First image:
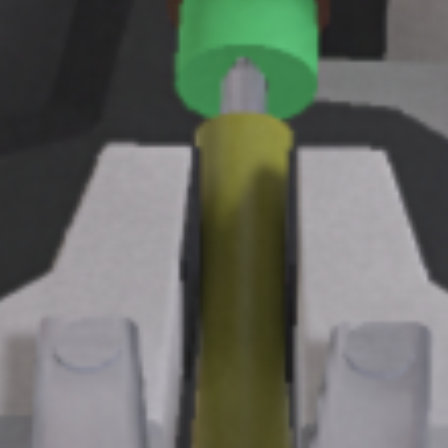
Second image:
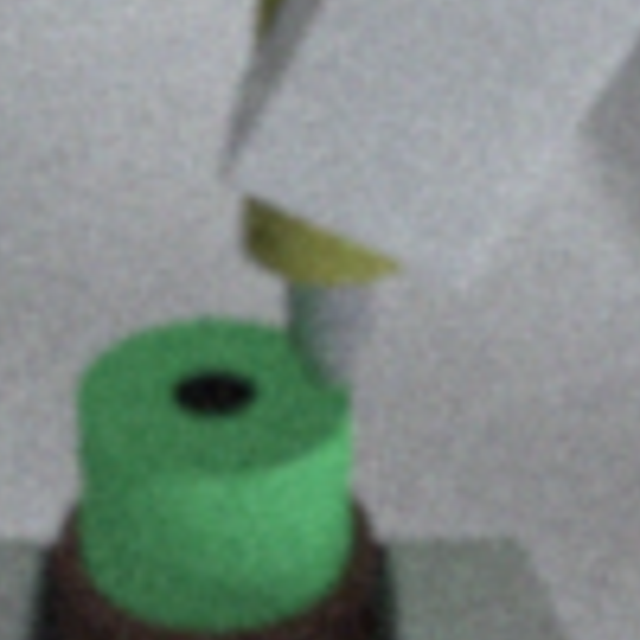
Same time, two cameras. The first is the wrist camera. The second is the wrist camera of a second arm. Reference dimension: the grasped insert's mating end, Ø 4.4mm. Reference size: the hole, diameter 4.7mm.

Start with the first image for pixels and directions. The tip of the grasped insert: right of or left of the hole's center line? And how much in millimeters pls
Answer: Left, 0.3 mm

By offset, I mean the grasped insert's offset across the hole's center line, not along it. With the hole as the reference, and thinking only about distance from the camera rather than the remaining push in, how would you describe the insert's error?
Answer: Closer to the camera than the target

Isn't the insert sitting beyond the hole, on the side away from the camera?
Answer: No
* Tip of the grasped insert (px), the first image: (244, 62)
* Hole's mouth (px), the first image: (246, 85)
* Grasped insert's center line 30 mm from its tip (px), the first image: (242, 365)
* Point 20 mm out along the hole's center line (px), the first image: (241, 269)
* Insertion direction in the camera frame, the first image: [0.02, -0.75, 0.66]
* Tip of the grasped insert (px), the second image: (326, 377)
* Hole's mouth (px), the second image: (214, 393)
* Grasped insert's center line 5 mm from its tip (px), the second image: (328, 296)
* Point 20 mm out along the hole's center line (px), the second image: (210, 44)
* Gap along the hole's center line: 1.2 mm
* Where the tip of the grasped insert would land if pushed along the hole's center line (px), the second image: (326, 397)
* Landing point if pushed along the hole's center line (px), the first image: (244, 52)
